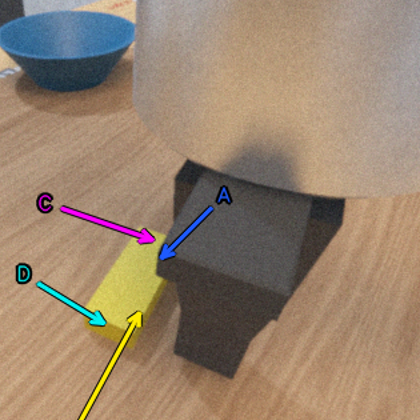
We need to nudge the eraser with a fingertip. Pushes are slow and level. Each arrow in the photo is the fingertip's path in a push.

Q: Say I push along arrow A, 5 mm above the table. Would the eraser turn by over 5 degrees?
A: No.
